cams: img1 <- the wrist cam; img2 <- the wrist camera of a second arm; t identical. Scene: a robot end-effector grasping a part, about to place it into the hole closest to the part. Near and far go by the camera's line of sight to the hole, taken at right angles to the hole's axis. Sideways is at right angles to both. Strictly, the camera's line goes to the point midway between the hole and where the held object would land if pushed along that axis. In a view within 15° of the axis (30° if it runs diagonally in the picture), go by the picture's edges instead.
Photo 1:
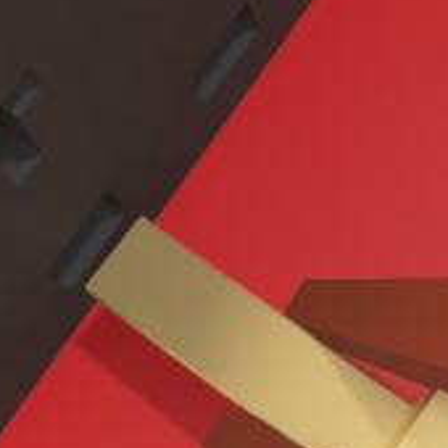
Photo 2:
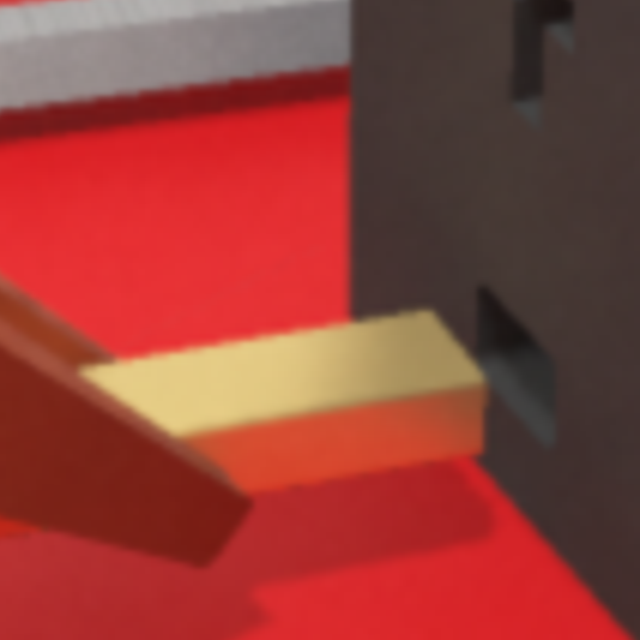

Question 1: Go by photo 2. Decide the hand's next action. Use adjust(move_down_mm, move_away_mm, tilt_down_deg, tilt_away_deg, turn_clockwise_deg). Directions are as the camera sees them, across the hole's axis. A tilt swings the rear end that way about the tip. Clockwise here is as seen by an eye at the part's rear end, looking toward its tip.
adjust(0.0, 0.3, 4, -2, 3)
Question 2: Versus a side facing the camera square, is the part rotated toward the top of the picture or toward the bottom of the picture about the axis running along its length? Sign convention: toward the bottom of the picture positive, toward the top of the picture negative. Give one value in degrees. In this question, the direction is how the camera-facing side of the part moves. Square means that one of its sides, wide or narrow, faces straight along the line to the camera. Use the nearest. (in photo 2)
32
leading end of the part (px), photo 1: (122, 260)
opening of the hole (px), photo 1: (87, 242)
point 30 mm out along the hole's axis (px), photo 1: (368, 412)
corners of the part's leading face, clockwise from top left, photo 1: (142, 214), (159, 233), (102, 305), (83, 288)
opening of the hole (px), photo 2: (515, 365)
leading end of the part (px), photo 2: (454, 381)
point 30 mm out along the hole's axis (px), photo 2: (13, 495)
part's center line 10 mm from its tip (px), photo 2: (284, 410)
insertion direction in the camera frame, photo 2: [0.90, -0.23, 0.36]
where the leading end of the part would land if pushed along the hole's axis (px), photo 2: (517, 365)
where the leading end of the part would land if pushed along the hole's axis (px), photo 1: (88, 239)
